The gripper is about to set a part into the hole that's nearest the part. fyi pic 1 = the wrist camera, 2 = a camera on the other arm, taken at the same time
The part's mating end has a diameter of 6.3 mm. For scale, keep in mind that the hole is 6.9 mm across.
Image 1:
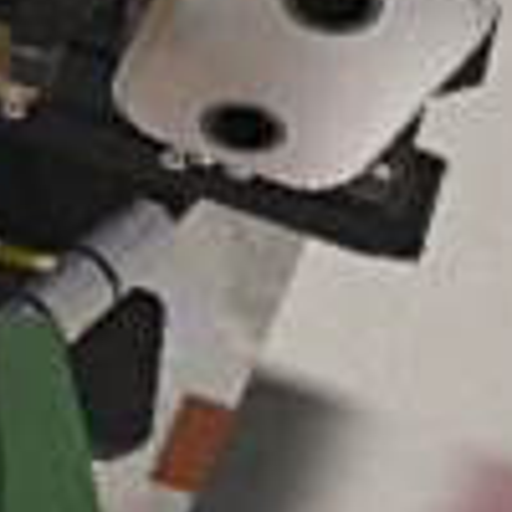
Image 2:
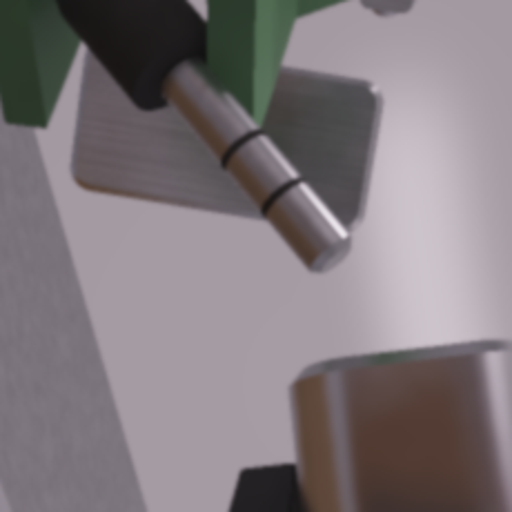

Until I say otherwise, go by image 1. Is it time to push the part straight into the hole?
Not yet. Tilt the part's tail end 31° right and 8° away from the camera, pivoting on its tip. Move the part 6.9 mm right and 0.7 mm toward the camera. Then guide it straight in.
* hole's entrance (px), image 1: (242, 127)
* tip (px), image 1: (157, 219)
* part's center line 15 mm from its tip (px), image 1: (51, 311)
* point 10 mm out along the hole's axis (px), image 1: (231, 210)
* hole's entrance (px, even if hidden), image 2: (405, 361)
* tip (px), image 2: (336, 260)
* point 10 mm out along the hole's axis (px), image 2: (394, 277)
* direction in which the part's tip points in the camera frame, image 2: [0.63, 0.76, -0.15]
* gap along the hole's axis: 12.2 mm
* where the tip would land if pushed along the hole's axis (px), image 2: (348, 363)
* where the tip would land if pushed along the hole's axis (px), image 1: (175, 120)
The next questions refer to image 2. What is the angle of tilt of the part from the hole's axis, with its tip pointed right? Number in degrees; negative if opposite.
32
